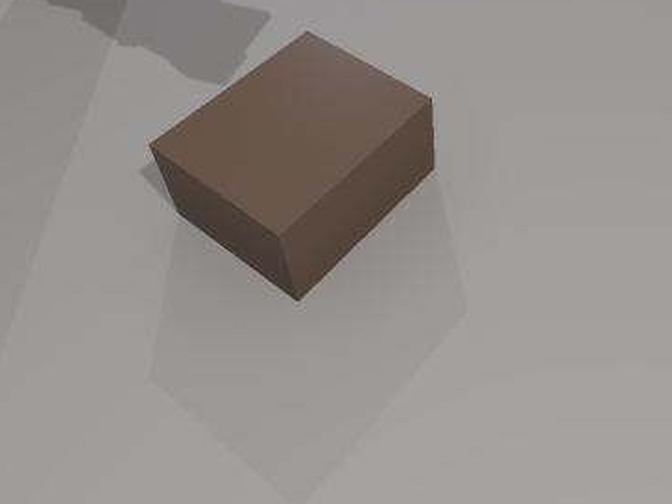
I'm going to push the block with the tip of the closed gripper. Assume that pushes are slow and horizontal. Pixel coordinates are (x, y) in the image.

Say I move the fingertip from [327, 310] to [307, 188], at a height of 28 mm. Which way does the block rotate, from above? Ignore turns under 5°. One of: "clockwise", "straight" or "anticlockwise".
clockwise
